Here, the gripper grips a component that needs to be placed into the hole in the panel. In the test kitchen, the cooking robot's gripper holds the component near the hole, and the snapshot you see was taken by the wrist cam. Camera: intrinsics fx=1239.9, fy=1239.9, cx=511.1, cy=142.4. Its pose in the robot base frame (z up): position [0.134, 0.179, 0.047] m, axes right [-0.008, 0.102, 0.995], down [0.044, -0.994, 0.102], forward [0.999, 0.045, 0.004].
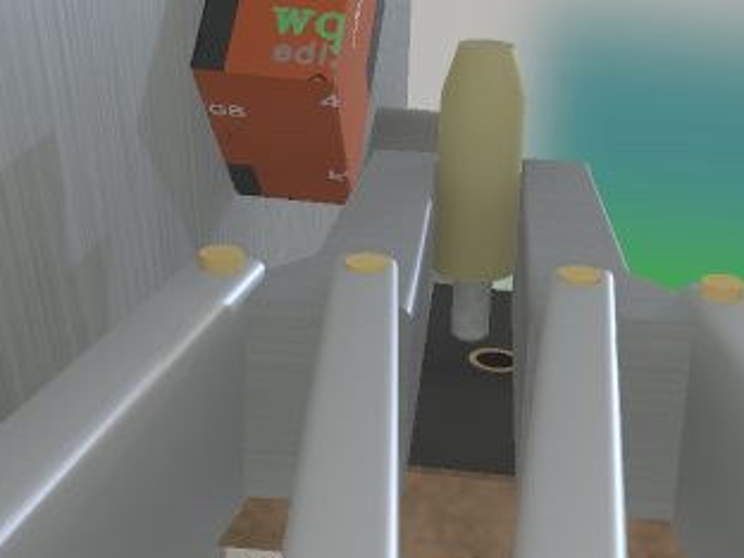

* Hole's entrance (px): (495,359)
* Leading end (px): (469,336)
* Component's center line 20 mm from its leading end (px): (477,208)
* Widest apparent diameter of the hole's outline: 40 px
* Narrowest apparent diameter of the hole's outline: 17 px
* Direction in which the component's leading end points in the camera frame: [-0.06, 0.96, 0.26]
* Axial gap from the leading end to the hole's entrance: 3 mm
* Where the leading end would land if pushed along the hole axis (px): (467,356)
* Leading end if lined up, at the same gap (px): (498,339)

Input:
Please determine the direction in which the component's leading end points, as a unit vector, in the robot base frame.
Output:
[0.30, -0.95, 0.03]

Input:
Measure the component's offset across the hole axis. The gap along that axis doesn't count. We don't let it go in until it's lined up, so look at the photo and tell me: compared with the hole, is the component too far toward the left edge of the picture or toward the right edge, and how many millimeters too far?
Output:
Toward the left edge, 4 mm

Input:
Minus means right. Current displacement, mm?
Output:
4 mm
